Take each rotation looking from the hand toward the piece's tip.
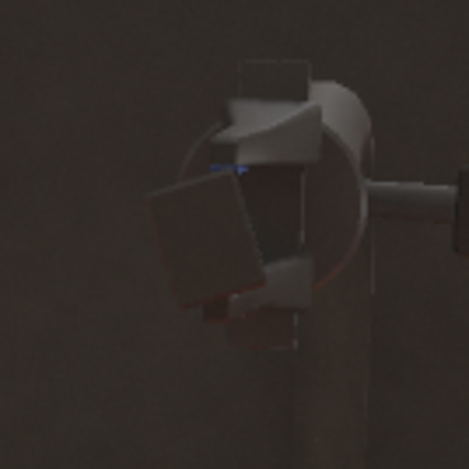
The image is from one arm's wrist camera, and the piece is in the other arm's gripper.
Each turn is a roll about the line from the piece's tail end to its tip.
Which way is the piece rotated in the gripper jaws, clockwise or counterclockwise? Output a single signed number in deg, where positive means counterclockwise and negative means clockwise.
-19.9
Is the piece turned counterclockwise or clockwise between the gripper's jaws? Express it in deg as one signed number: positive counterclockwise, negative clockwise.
-19.9
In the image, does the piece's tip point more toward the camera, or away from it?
Toward
